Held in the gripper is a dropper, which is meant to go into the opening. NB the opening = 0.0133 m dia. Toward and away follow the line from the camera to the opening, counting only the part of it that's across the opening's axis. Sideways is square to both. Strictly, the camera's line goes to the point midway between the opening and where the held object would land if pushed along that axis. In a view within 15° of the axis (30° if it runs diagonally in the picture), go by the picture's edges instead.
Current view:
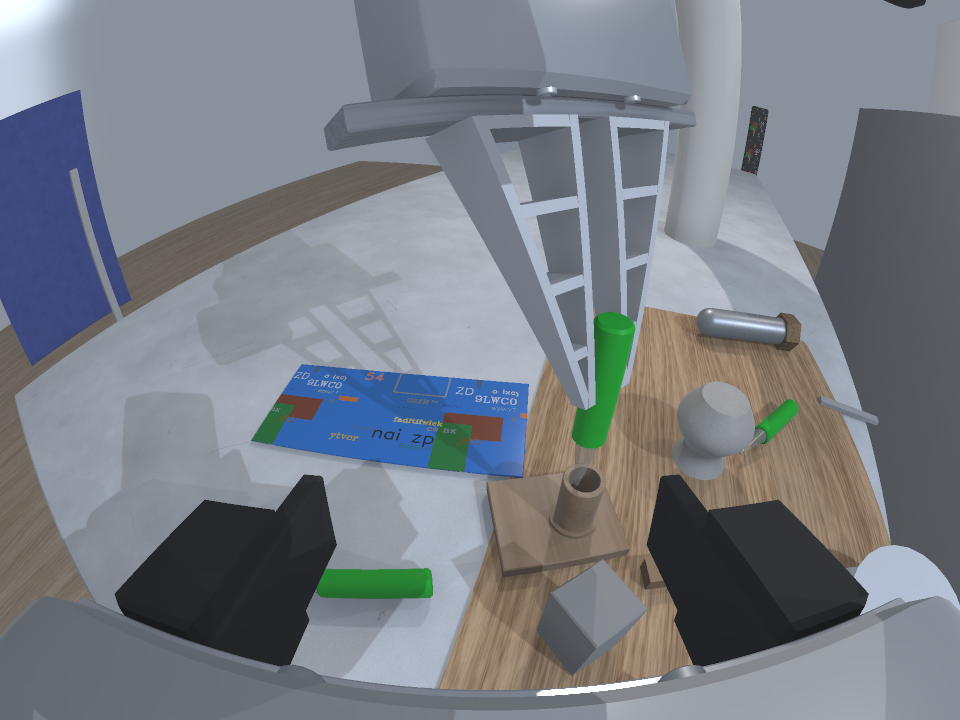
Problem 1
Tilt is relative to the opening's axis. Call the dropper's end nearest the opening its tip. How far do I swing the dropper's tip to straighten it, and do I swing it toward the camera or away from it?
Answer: 2°, away from the camera
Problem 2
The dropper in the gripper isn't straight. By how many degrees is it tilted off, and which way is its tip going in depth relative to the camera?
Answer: 2°, tip toward the camera
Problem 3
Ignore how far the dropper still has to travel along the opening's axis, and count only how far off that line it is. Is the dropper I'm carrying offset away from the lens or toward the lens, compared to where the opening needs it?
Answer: It's offset toward the lens.
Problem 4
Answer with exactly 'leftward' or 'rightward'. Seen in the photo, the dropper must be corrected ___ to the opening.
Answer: rightward
